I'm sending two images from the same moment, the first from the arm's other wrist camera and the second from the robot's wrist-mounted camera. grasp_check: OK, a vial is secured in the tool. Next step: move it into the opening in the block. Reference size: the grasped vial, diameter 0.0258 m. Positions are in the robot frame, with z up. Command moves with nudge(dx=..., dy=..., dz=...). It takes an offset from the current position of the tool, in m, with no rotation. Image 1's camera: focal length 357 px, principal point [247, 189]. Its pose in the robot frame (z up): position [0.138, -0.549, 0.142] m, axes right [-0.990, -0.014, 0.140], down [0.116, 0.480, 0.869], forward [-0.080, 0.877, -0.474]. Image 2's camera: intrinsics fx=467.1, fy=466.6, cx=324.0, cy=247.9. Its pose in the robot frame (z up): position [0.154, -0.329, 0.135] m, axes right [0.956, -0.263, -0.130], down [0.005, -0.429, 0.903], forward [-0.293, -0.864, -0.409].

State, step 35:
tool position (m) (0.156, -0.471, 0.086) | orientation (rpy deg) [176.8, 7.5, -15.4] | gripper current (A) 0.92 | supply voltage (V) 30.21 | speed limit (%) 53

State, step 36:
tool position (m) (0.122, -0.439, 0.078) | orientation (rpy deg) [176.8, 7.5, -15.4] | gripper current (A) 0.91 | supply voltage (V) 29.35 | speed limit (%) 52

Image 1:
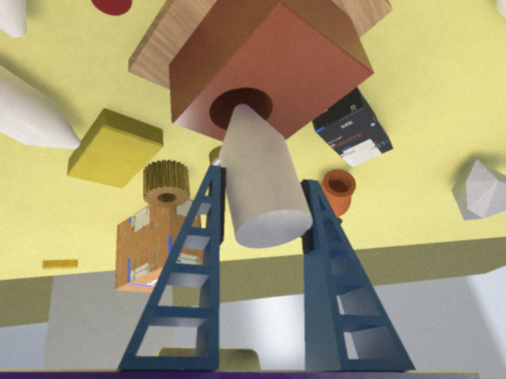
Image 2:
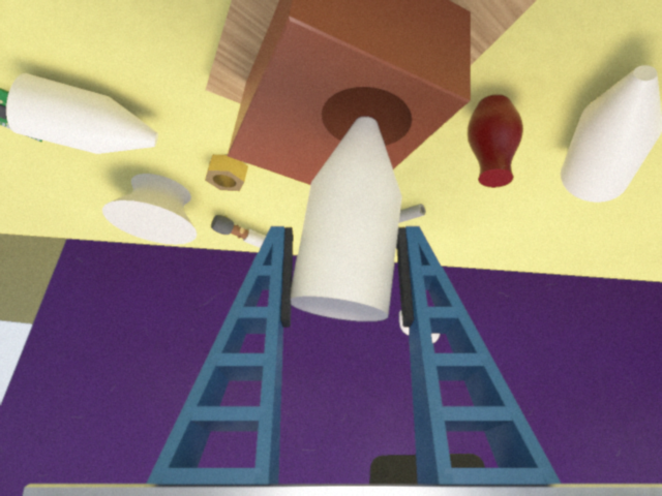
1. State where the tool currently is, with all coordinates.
(0.122, -0.439, 0.078)
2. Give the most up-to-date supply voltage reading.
29.35 V
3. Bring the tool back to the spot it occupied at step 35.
nudge(dx=0.034, dy=-0.032, dz=0.008)
